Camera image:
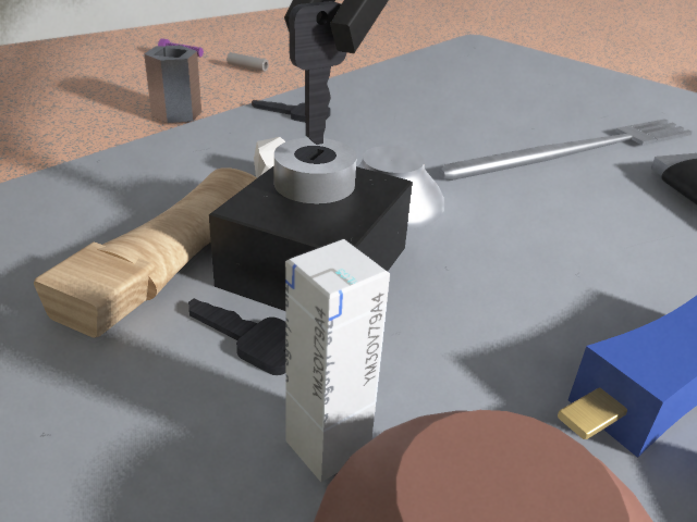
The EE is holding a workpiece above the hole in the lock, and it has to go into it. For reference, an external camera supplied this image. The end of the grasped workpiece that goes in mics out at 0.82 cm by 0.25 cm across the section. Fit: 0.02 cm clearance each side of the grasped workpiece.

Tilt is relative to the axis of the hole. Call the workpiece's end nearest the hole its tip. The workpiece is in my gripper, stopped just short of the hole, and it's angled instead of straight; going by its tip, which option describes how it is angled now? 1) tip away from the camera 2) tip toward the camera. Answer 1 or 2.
2
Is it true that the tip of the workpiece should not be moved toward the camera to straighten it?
Yes
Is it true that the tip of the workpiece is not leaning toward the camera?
No
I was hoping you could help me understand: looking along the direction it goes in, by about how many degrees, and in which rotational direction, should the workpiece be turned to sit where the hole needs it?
32° counterclockwise
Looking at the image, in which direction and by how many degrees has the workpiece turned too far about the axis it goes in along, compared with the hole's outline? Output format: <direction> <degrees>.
clockwise 32
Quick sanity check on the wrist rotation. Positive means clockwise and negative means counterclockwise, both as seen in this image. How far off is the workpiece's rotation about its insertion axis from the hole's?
32°
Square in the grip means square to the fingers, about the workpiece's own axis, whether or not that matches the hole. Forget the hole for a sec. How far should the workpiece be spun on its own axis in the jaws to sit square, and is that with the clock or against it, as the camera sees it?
32 degrees against the clock
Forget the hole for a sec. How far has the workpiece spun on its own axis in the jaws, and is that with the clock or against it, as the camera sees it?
32 degrees with the clock
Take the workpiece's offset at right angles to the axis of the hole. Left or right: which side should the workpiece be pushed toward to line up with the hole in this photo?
left
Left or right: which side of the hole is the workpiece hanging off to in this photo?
right
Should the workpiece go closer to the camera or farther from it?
Farther
